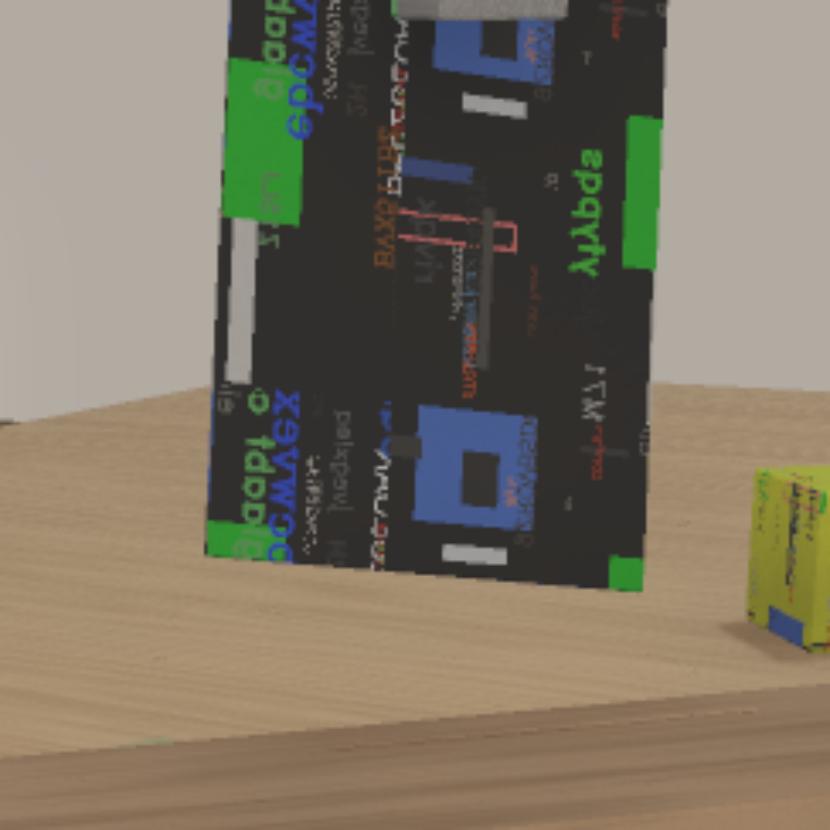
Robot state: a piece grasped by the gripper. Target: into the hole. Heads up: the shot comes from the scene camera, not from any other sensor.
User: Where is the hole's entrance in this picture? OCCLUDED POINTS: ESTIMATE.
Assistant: (546, 728)
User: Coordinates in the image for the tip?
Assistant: (429, 574)
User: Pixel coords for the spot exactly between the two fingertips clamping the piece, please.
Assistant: (438, 16)
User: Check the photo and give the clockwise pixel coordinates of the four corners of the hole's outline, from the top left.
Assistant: (334, 746), (744, 709), (750, 711), (338, 749)
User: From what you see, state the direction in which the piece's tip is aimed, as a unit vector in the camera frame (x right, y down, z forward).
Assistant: [-0.05, 1.00, -0.02]
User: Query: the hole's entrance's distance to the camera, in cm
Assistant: 27.9 cm
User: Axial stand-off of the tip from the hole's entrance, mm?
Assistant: 18.5 mm
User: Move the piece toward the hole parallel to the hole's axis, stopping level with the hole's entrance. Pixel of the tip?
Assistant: (426, 730)
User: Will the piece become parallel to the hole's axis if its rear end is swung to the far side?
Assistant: No
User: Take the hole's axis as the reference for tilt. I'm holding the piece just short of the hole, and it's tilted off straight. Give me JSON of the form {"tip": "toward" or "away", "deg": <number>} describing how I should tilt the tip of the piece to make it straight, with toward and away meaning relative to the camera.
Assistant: {"tip": "away", "deg": 19}
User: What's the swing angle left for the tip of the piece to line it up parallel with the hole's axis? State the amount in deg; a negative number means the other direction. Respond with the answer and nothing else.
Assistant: -1
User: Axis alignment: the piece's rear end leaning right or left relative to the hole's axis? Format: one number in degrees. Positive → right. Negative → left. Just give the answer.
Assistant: +1
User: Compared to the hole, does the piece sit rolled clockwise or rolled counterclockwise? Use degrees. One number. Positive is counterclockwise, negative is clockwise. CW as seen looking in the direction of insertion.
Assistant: 0
